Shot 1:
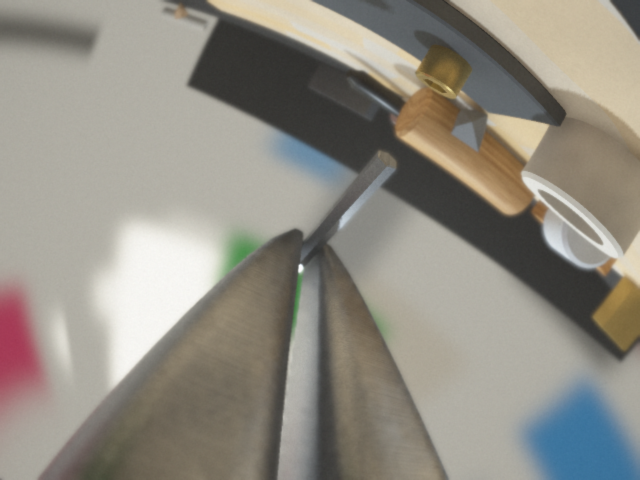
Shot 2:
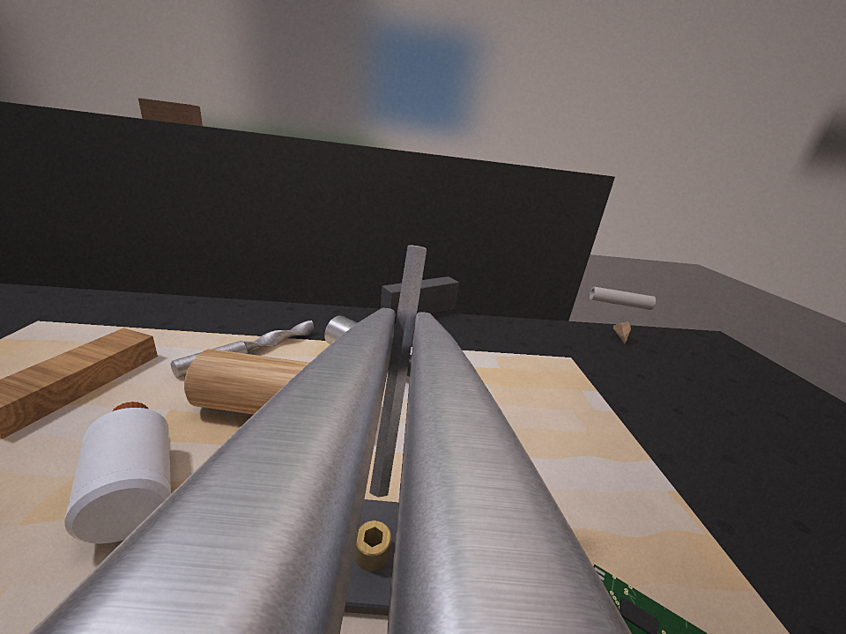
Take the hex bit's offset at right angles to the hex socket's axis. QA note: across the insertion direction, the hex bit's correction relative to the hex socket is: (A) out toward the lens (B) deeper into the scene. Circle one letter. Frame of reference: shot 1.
B

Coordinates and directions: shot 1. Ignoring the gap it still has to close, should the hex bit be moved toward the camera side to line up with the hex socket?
No

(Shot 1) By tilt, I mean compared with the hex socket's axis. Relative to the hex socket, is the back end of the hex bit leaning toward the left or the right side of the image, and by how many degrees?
Toward the left side, 9 degrees

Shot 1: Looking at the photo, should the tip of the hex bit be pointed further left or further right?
It should be pointed further left.

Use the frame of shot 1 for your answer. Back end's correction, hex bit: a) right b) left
a

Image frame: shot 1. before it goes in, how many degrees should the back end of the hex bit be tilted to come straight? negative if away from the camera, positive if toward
+22°

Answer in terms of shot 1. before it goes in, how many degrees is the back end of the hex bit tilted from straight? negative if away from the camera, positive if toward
-22°

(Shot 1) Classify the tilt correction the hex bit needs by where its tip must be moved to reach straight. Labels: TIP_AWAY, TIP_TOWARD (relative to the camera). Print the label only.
TIP_AWAY
